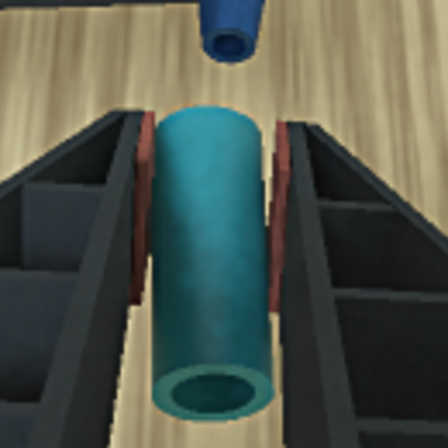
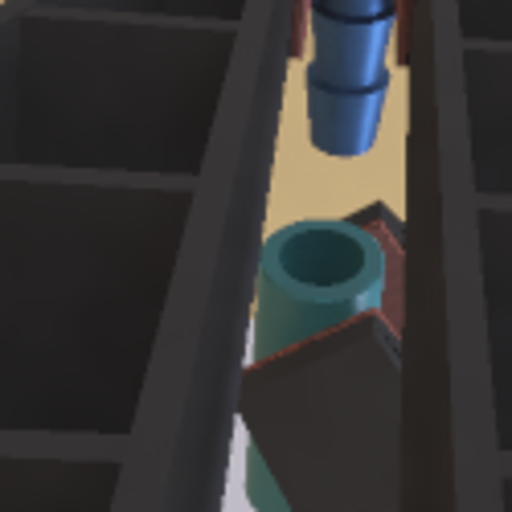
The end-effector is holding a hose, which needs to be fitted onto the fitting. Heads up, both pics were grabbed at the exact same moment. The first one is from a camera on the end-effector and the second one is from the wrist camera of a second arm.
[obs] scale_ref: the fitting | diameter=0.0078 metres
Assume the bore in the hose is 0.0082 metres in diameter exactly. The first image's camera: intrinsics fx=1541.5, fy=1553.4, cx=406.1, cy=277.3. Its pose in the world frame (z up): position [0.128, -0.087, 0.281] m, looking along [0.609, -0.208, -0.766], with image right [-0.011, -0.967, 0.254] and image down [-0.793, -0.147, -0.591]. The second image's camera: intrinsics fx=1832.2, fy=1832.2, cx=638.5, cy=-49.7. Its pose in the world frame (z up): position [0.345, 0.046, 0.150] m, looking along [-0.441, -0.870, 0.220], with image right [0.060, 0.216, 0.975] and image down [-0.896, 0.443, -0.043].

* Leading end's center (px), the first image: (206, 138)
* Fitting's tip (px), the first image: (228, 45)
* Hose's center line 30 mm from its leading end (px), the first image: (213, 387)
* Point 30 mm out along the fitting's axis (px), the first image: (216, 274)
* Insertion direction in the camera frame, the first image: [-0.02, -0.84, 0.54]
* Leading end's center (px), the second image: (322, 257)
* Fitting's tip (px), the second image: (342, 138)
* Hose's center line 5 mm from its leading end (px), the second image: (318, 296)
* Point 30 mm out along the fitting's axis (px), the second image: (321, 388)
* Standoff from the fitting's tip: 12.3 mm
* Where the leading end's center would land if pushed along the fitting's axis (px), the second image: (330, 148)
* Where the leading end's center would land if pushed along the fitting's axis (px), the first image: (212, 50)

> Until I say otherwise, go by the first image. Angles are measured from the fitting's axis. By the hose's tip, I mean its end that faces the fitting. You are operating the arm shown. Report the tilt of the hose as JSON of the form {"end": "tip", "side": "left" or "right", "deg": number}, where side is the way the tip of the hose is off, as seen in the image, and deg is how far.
{"end": "tip", "side": "left", "deg": 4}

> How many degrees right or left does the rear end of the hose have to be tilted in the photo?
4° left.

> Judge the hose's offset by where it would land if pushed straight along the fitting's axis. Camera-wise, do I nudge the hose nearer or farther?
nearer

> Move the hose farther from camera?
No

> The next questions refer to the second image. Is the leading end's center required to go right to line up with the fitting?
Yes

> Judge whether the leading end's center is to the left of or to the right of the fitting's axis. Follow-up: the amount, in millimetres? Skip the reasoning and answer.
Left, 1.0 mm
